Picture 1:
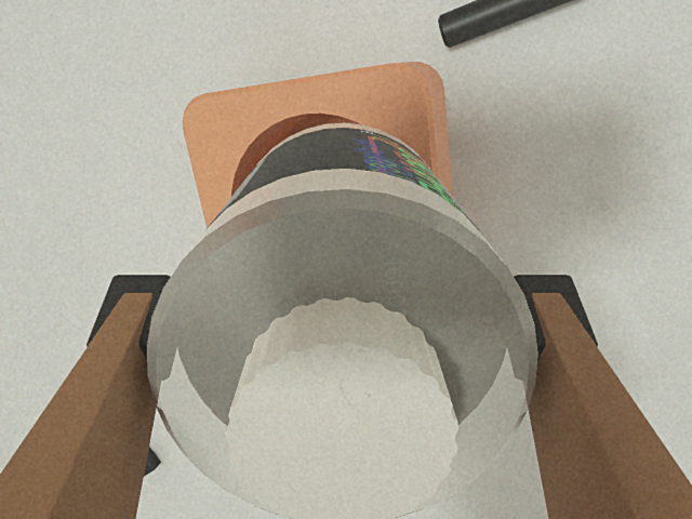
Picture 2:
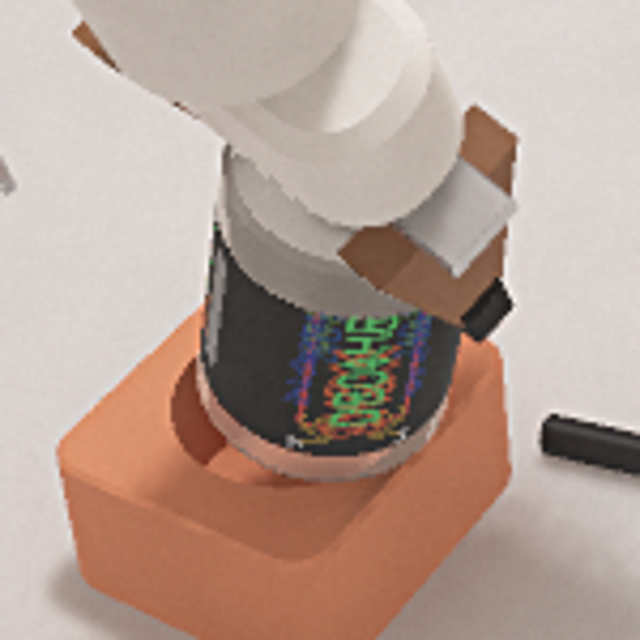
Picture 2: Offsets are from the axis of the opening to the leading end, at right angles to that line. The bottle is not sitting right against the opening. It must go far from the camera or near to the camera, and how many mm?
Far from the camera, by 7.5 mm.
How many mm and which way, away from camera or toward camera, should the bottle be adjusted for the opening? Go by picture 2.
7.5 mm away from the camera.
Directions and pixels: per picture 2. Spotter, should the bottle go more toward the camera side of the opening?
No
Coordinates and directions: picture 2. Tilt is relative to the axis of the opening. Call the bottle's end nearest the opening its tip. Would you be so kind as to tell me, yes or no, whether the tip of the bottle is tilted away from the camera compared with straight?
Yes
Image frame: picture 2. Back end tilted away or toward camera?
toward
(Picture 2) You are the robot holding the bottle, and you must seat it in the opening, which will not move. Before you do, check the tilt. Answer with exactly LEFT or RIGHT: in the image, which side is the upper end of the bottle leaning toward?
RIGHT
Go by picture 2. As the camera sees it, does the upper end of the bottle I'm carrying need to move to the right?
No
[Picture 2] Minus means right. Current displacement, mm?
-6.2 mm
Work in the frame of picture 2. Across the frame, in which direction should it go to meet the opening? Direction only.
left
